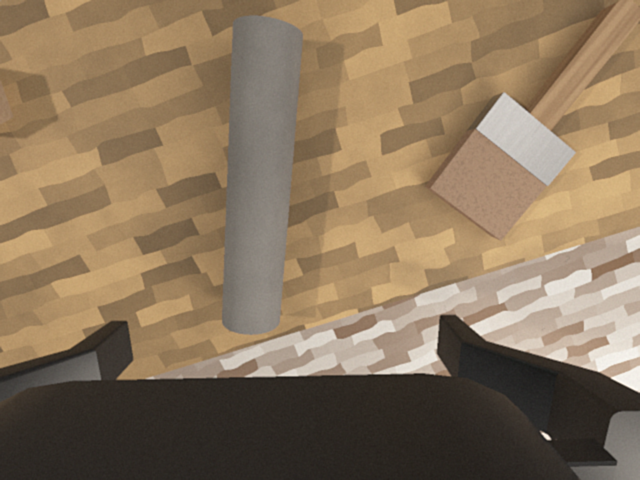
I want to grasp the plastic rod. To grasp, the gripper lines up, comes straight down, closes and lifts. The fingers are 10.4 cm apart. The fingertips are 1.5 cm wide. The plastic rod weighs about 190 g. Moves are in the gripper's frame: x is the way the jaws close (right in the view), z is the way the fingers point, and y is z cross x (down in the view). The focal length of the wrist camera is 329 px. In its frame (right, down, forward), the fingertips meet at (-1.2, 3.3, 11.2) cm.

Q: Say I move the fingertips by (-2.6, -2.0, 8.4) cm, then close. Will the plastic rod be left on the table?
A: Yes

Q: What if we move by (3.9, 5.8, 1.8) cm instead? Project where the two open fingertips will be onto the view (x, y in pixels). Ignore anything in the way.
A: (263, 438) and (500, 432)

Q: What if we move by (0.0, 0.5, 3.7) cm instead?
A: (177, 306) and (406, 302)

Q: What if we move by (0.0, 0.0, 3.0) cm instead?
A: (168, 303) and (412, 299)

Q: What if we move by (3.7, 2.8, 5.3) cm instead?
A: (267, 333) and (466, 329)

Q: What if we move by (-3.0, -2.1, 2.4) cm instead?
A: (79, 262) and (345, 258)

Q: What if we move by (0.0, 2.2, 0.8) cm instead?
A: (151, 382) and (425, 376)

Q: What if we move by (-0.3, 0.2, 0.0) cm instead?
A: (121, 346) and (427, 340)
